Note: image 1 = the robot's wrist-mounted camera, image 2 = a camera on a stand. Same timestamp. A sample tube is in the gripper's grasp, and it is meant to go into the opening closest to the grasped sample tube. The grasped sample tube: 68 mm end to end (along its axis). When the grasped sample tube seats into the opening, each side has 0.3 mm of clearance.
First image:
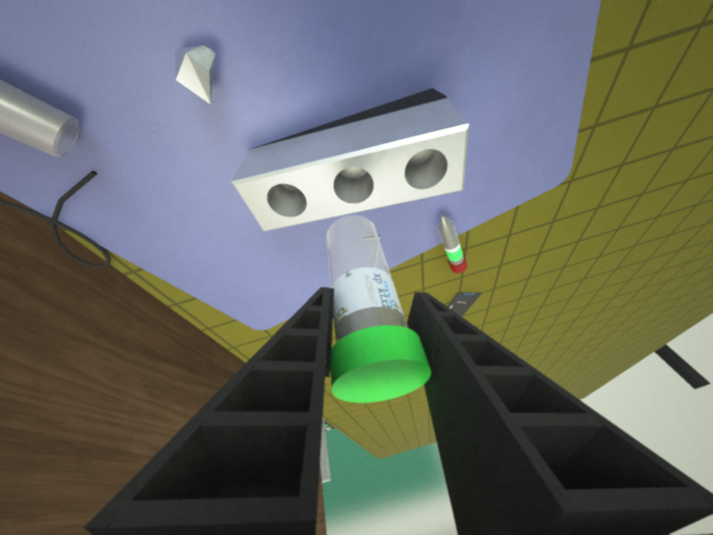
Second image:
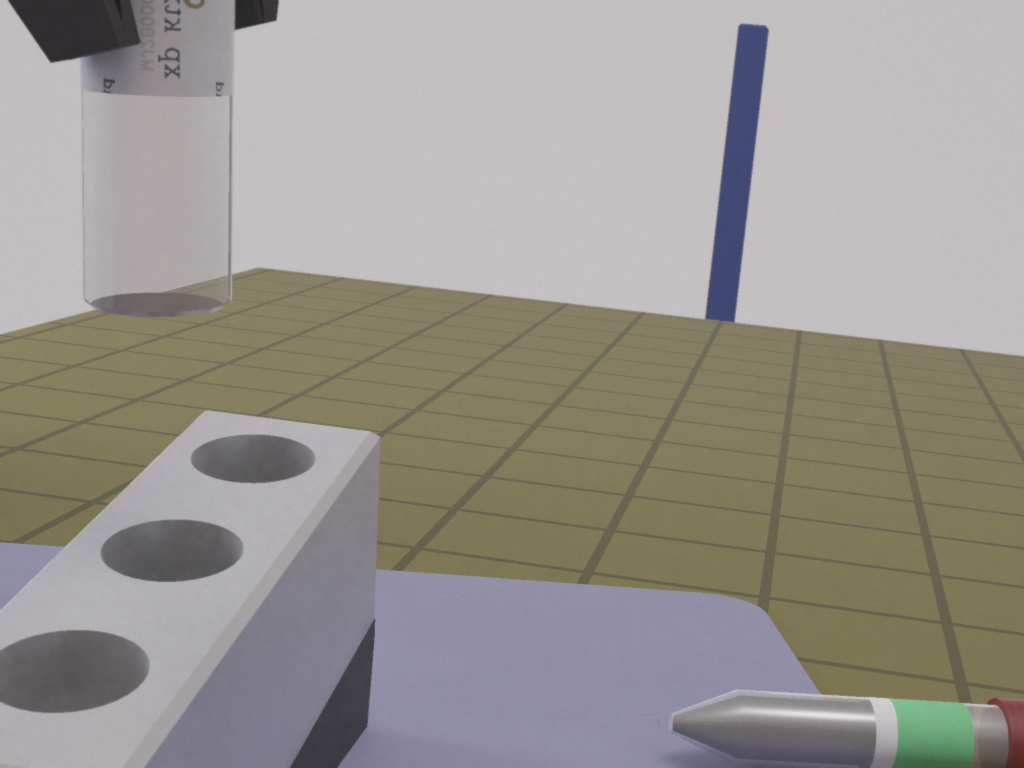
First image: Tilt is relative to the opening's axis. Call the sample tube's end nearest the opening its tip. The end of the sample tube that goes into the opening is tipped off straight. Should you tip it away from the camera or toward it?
toward

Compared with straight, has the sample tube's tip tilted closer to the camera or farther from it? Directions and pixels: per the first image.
Farther from the camera.

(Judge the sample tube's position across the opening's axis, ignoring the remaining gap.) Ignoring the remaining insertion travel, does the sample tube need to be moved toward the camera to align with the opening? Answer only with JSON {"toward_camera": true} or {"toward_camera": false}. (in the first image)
{"toward_camera": false}

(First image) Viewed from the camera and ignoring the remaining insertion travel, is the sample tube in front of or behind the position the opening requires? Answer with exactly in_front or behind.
in_front

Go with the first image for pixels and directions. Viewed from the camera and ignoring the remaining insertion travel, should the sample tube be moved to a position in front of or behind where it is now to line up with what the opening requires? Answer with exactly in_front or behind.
behind

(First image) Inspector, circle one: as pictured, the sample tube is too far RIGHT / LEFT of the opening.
Left

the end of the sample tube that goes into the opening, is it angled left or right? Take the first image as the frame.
left
